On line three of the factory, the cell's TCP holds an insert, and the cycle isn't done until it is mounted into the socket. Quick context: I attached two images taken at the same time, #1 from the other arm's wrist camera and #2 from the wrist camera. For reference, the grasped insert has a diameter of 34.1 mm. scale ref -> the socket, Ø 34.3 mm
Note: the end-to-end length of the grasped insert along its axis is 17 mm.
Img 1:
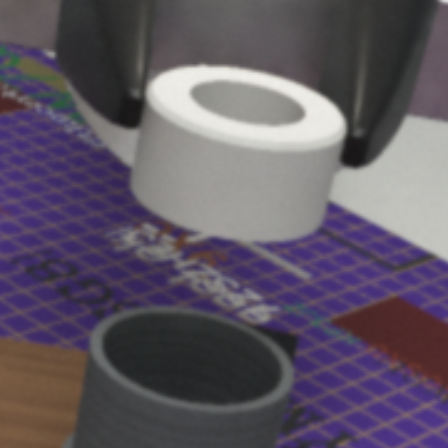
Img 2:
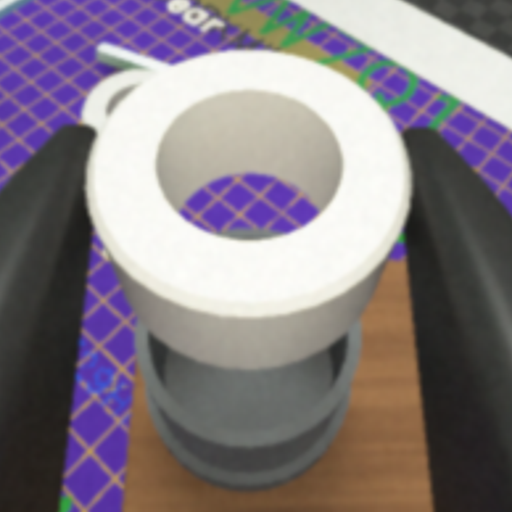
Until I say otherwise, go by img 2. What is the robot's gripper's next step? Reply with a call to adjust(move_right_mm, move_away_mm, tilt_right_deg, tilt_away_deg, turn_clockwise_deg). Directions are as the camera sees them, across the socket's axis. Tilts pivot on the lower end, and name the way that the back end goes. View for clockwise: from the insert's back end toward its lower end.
adjust(0.0, -0.1, 0, 0, 0)
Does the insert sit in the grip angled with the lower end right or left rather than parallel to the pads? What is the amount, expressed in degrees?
0°
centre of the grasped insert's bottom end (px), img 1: (227, 197)
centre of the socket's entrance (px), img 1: (192, 356)
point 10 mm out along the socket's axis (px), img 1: (202, 308)
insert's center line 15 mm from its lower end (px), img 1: (245, 112)
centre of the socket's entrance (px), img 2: (248, 325)
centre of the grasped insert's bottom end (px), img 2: (249, 236)
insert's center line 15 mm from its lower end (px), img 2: (249, 167)
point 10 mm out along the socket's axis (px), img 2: (249, 302)
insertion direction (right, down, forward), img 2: [-0.02, 0.55, 0.83]
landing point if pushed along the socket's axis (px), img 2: (248, 325)
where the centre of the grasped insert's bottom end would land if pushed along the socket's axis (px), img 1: (192, 356)
